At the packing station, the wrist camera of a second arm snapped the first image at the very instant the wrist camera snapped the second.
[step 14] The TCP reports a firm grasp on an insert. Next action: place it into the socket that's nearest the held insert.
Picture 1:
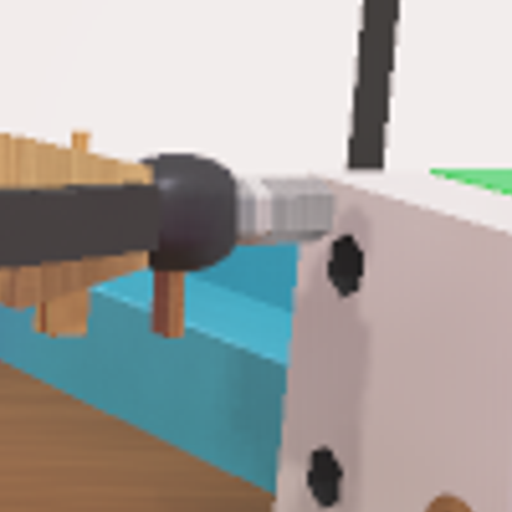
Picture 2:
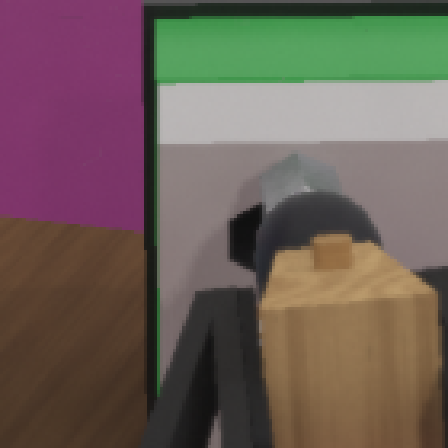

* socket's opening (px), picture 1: (345, 265)
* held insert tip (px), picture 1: (318, 209)
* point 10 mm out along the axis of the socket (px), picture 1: (289, 267)
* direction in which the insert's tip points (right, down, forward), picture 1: [0.81, -0.02, 0.59]
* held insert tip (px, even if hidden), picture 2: (298, 190)
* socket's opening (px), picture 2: (266, 239)
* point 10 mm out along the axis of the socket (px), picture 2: (273, 274)
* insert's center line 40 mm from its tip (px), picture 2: (342, 367)
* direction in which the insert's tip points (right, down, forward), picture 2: [-0.07, -0.24, 0.97]
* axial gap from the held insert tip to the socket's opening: 7.9 mm
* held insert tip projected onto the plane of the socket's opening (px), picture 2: (292, 165)
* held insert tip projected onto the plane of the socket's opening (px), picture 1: (363, 208)

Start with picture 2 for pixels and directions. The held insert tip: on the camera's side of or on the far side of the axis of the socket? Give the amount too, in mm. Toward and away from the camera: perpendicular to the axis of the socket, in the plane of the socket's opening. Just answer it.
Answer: camera's side, 8.4 mm

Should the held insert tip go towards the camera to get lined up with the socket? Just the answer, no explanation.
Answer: no

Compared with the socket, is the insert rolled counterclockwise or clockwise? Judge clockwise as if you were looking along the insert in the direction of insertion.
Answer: counterclockwise

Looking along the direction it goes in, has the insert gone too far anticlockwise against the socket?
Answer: Yes

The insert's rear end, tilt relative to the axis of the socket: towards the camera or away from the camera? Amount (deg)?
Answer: away, 1°

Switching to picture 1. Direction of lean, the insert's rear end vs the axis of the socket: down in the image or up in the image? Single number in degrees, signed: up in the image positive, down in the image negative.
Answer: -1
